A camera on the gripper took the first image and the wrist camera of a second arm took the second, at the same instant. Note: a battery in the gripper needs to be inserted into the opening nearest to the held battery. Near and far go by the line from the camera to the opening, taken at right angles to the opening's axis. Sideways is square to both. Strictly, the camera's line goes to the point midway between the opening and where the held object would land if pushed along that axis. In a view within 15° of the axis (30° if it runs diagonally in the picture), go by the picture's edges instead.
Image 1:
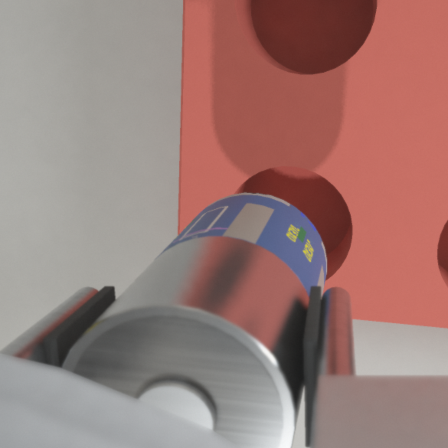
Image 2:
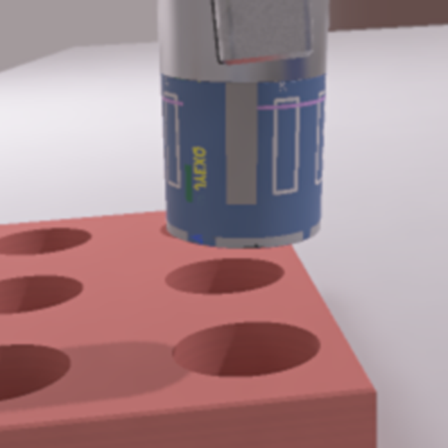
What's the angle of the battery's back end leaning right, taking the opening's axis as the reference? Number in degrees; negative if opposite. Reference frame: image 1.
-1
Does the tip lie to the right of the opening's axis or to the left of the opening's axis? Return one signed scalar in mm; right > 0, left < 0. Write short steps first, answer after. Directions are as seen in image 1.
Tip at (254, 263), opening at (288, 230)
Gap along the axis ≈ 29.5 mm
Pushed straight in, it lands at (270, 231)
Its miss has a component of 16.2 px left
Scale that way ≈ 3.73 px/mm
Offset = 16.2 / 3.73 = 4.3 mm
Answer: -4.3
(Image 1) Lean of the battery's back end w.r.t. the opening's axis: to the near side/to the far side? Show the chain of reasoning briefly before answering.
If it were straight, the battery would be seen about 19° from end-on
It's seen about 23° from end-on
Its back end leans 23 - 19 = 4° to the far side, so its tip points to the near side
Answer: far side
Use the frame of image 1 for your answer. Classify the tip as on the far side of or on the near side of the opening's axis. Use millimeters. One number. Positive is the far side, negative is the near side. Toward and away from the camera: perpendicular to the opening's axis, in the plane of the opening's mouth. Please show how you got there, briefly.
Image 1: tip at (254, 263), opening at (288, 230)
Image 2: tip at (243, 227), opening at (246, 347)
Let g be the gap along the axis, d the offset away from image 1's camera, and s the offset to the right in image 1
s ≈ -4.4 mm
In image 1 it looks 9.6 mm out along the axis: 0.26 g + 0.97 d + 0.05 s = 9.6
In image 2 it looks 25.6 mm out along the axis: 0.93 g - 0.09 d + 0.36 s = 25.6
Solving: g = 29.4 mm, d = 2.2 mm
Answer: +2.2
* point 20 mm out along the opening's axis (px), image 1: (280, 250)
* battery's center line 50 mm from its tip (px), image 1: (196, 375)
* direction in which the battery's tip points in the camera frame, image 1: [0.06, -0.35, 0.94]
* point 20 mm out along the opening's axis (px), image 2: (240, 264)
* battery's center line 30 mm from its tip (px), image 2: (243, 78)
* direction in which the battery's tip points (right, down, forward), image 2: [0.00, 0.88, 0.47]
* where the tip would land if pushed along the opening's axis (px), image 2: (252, 354)
